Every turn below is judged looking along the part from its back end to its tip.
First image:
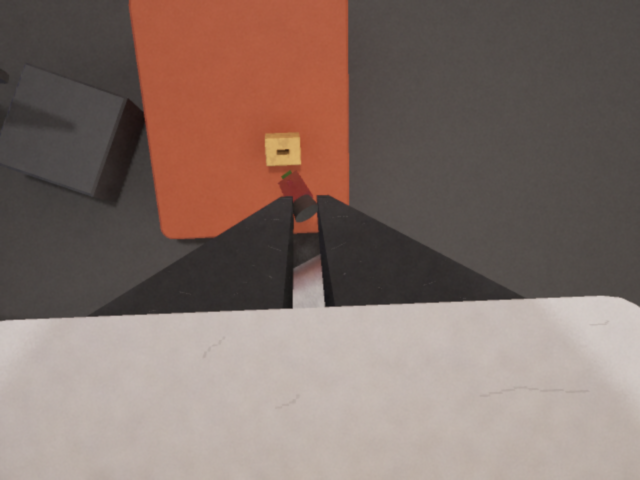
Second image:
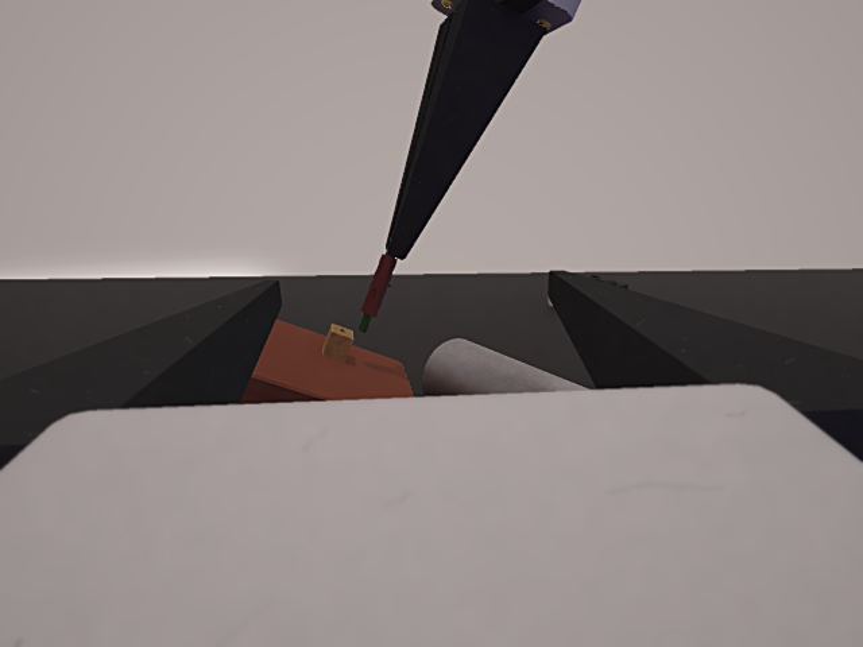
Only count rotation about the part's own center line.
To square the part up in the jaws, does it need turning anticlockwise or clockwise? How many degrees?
31 deg clockwise
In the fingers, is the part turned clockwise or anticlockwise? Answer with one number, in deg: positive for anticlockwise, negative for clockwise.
31
